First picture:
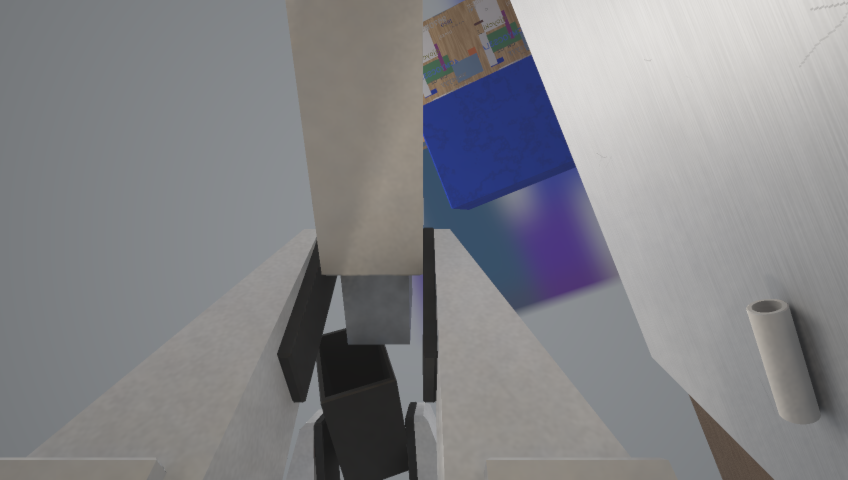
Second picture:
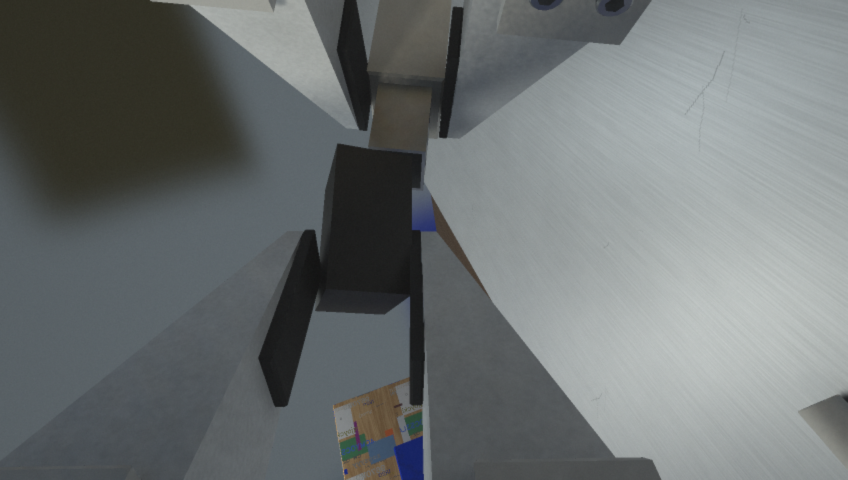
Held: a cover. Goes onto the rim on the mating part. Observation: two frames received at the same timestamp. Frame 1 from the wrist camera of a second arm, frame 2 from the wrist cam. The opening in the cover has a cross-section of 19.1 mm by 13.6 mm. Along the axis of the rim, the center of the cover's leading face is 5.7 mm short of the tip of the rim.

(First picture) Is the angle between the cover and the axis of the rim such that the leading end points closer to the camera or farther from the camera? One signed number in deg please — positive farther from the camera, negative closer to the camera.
0
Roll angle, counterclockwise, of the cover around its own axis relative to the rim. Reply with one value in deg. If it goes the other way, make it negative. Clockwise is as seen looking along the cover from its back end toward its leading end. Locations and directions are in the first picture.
-17
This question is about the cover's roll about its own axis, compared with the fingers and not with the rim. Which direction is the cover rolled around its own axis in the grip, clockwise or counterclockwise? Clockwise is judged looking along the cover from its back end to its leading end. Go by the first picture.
clockwise
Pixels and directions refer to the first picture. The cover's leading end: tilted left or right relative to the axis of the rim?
left
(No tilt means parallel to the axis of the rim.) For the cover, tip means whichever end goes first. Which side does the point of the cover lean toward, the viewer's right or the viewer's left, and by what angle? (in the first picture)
The viewer's left, 6°
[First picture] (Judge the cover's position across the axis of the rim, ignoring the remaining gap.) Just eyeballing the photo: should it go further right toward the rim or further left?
It should go further right.
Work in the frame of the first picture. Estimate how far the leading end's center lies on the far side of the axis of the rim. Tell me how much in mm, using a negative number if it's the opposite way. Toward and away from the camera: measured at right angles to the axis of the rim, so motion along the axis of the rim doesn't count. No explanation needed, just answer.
-5.5
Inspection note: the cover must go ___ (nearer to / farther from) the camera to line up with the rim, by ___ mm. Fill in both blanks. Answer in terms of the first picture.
Farther from, 5.5 mm
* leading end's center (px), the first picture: (351, 356)
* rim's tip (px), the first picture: (382, 316)
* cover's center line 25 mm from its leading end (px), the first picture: (369, 429)
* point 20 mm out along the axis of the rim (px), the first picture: (386, 380)
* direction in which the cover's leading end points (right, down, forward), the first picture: [-0.10, -0.88, -0.47]
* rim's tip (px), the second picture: (397, 170)
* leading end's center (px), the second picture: (365, 173)
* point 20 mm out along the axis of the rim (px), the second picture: (388, 245)
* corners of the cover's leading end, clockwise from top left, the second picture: (337, 142), (412, 155), (387, 198), (325, 189)
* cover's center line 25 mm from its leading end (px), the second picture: (360, 279)
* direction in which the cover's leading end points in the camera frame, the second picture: [-0.01, -0.93, 0.36]
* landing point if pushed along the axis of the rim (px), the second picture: (368, 152)
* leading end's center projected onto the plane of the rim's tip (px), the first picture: (349, 336)
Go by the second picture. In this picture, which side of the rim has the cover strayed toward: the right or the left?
It has strayed toward the left.
